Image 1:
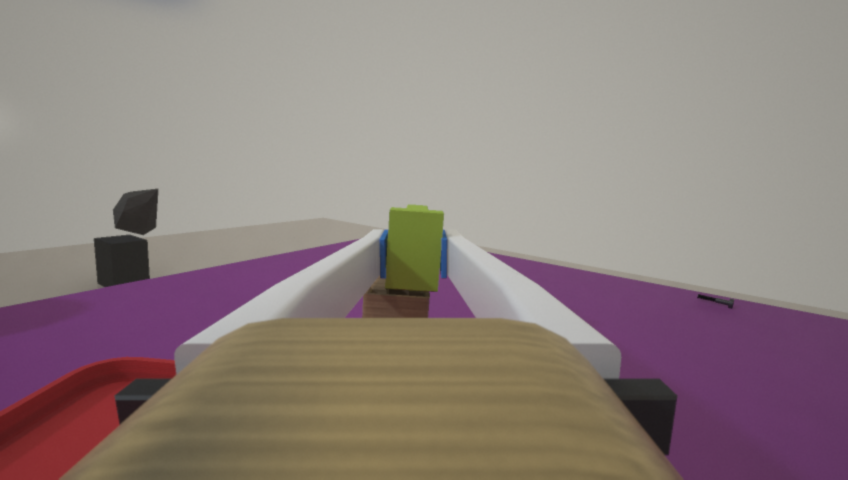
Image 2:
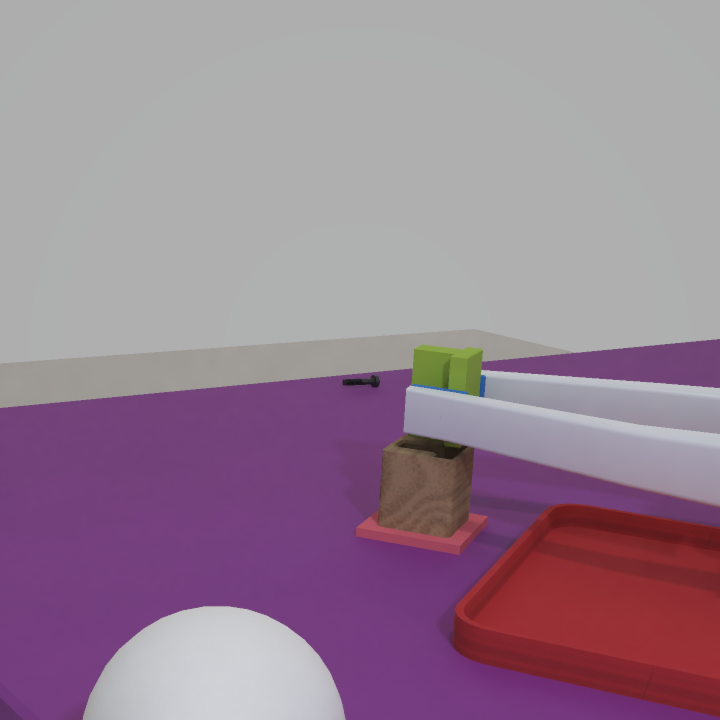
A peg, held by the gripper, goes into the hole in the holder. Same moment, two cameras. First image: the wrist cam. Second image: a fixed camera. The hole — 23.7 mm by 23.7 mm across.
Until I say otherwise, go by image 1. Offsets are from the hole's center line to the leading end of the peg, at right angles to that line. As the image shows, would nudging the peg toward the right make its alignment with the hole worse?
Yes

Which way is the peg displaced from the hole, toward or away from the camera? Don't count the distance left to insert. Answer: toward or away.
toward

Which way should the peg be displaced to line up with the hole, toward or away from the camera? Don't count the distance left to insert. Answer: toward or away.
away

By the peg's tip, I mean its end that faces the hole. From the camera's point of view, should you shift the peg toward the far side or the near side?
The far side
